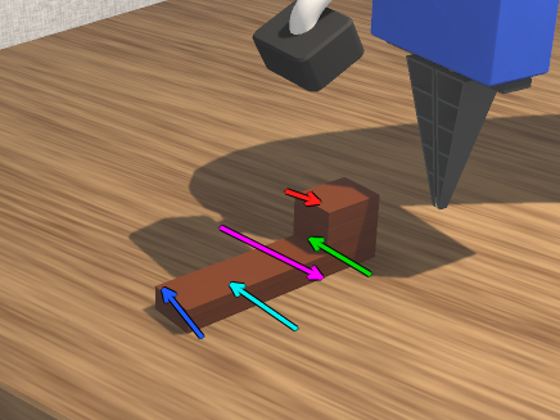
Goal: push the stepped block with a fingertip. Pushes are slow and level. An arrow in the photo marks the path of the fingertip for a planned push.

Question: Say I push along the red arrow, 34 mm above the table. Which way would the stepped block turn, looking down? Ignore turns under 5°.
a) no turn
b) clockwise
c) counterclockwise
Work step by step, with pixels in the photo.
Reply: The push goes from (287, 191) to (318, 202).
In the photo, it goes mostly right.
The center of mass is at (294, 250). Projected to the push's height, it's at (295, 219).
The push's line passes above the center of mass.
Pushing right, above the center of mass, turns it clockwise.
Answer: b
